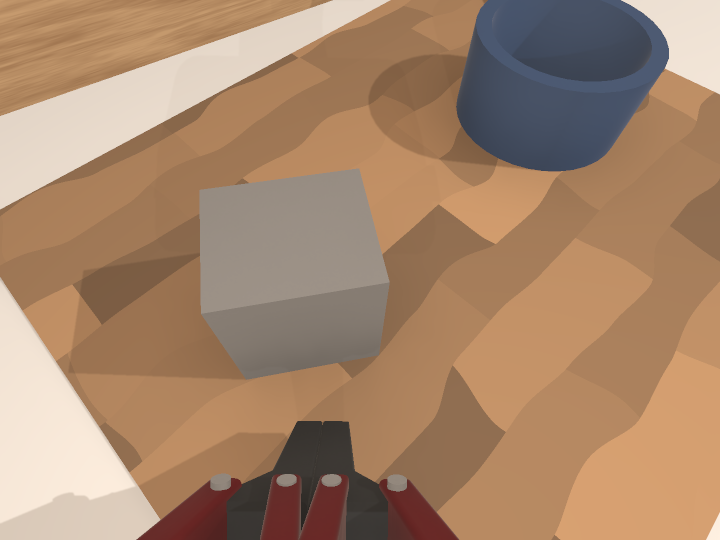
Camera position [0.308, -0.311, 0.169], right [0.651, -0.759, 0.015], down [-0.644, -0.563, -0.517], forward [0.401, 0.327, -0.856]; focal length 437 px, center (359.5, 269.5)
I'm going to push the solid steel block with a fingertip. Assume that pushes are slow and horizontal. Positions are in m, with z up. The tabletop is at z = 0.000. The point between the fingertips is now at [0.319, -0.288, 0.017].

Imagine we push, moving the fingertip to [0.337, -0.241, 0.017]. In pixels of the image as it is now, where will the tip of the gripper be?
[262, 325]

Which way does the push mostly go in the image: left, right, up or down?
up

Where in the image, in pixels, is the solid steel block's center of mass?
[298, 281]

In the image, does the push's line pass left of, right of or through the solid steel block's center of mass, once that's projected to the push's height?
Left of it

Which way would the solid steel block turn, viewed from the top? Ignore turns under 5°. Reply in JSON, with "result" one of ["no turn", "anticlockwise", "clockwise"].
{"result": "clockwise"}
